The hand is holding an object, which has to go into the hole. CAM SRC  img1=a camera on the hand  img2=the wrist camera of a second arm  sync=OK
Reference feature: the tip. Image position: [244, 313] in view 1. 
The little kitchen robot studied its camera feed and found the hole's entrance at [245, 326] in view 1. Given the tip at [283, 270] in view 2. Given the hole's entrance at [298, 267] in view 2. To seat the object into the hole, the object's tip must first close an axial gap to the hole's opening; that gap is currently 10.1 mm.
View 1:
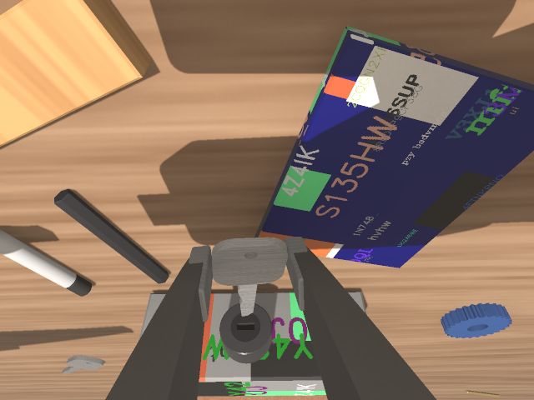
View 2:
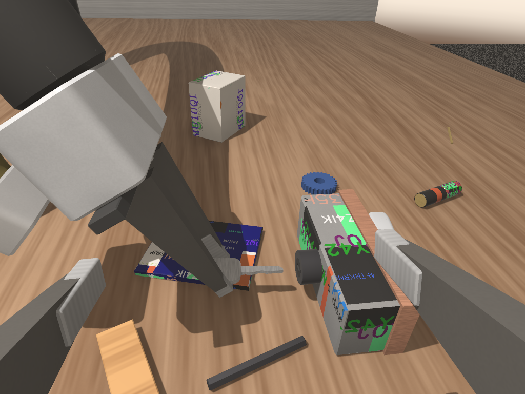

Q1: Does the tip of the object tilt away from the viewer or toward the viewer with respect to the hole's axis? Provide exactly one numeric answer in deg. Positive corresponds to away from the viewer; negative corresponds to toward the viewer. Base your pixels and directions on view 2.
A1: -4

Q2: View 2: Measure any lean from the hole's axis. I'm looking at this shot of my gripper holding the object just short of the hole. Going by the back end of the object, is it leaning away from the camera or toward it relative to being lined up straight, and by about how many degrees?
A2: Away from the camera, 4°

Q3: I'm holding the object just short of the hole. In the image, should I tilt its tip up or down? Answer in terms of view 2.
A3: Up

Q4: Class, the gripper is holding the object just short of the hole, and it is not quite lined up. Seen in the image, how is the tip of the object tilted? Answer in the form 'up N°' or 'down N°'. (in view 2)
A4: down 4°

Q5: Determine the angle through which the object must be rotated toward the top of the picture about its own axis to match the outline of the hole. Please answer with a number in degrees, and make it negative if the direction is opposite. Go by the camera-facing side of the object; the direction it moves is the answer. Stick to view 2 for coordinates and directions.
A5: -6

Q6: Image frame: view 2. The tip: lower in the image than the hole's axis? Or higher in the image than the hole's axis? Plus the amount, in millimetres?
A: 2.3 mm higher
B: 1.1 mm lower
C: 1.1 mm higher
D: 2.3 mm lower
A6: B

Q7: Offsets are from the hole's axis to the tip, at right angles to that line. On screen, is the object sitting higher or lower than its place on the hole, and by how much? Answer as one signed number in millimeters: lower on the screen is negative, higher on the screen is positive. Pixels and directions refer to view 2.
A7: -1.1 mm

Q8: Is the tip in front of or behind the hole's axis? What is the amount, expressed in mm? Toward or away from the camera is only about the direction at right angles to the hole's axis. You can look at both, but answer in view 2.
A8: 1.0 mm behind
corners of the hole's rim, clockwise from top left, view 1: [237, 323], [254, 323], [254, 329], [236, 330]
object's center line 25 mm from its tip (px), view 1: [247, 284]
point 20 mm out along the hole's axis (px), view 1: [242, 306]
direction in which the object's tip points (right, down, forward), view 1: [-0.09, 0.67, 0.74]
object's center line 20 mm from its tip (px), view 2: [252, 270]
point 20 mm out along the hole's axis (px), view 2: [268, 269]
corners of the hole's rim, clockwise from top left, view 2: [297, 261], [299, 270], [299, 273], [296, 264]
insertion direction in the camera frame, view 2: [0.99, -0.05, 0.12]
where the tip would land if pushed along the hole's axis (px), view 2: [298, 269]
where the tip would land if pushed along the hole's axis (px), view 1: [245, 323]

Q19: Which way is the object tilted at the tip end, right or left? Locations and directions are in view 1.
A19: Left

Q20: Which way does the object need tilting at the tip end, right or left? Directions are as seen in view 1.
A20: Right
